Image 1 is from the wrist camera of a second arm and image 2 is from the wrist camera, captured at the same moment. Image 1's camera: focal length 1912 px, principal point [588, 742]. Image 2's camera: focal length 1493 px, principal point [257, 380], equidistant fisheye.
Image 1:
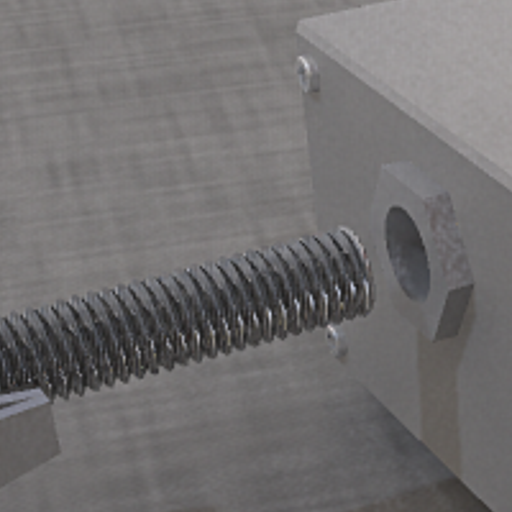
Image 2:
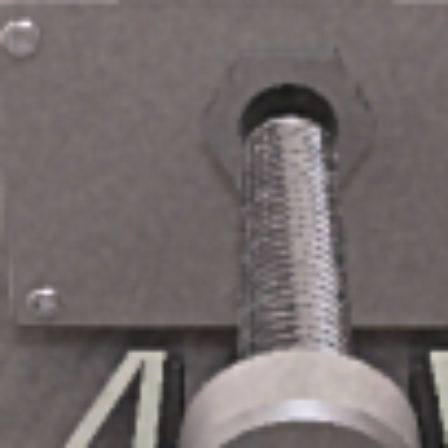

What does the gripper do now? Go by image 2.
It's lined up and straight, so push it straight in.
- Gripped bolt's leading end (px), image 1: [356, 270]
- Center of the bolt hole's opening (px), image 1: [407, 255]
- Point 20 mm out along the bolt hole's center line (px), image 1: [266, 293]
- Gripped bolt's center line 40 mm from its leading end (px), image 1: [58, 350]
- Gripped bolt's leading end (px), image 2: [289, 156]
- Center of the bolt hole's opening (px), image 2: [288, 128]
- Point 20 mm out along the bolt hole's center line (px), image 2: [291, 205]
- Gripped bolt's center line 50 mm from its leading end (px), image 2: [297, 399]
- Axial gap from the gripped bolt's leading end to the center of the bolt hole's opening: 7 mm
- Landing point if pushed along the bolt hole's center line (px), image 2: [288, 129]
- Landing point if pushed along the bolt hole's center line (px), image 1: [407, 256]
